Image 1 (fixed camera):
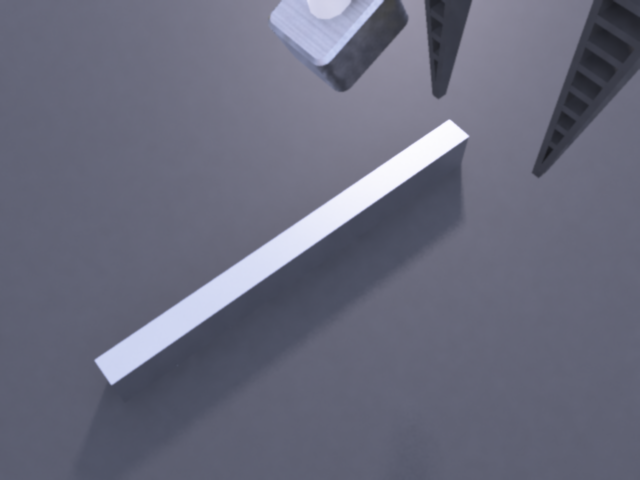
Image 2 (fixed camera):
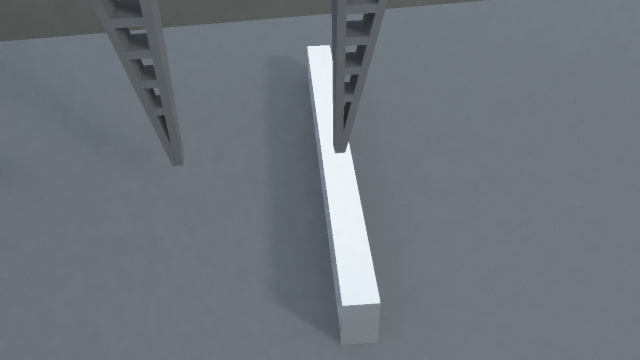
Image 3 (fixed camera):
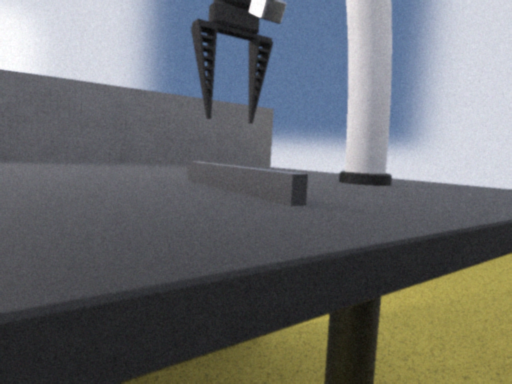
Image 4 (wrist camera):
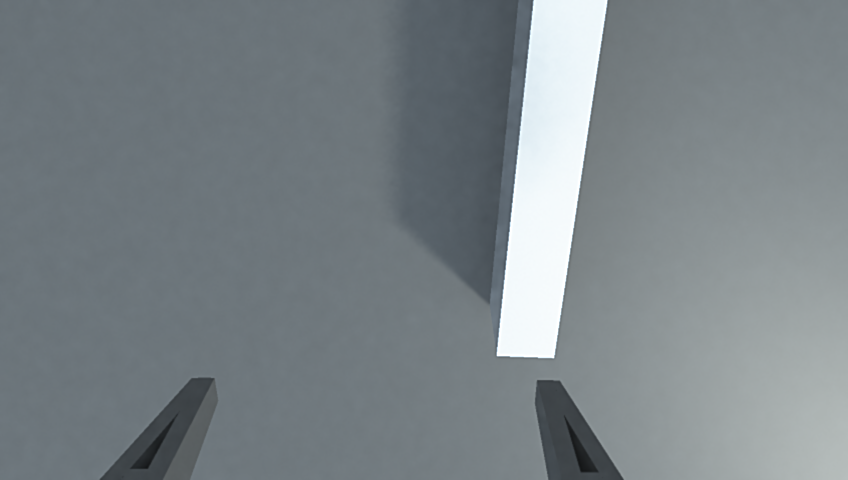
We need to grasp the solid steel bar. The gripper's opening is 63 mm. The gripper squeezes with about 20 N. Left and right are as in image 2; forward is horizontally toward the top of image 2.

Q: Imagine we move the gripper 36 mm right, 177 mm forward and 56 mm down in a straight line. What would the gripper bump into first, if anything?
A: Nothing
